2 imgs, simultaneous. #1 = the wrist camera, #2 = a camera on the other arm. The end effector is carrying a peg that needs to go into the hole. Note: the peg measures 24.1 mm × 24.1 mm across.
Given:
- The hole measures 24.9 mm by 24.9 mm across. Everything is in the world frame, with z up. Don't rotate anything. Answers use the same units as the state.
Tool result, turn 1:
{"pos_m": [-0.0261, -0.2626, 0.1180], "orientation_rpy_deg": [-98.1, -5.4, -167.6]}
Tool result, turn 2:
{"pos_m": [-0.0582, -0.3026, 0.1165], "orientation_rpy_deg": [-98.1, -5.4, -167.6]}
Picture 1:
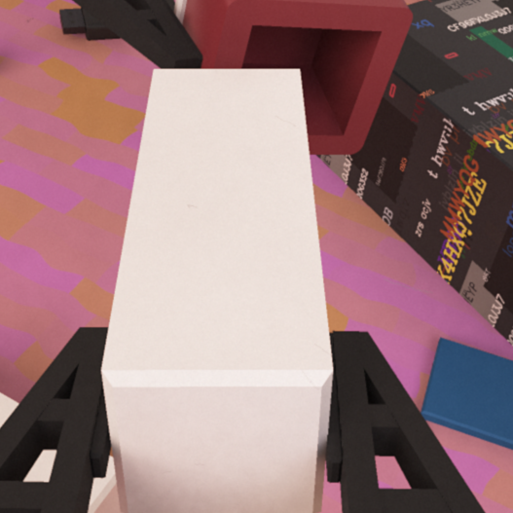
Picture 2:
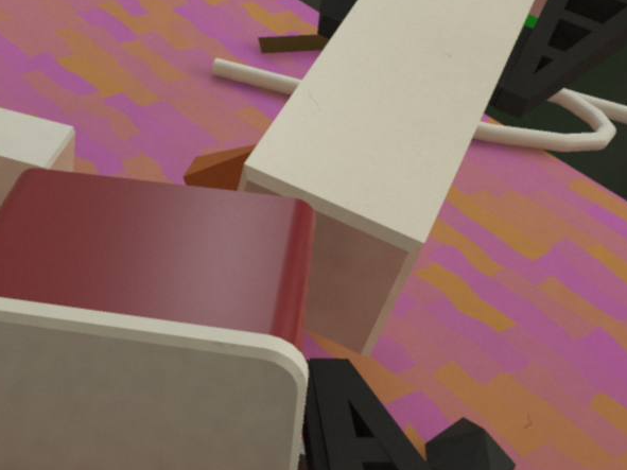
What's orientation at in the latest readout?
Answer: [-98.1, -5.4, -167.6]
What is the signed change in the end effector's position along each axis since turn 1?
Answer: [-0.0321, -0.0400, -0.0015]
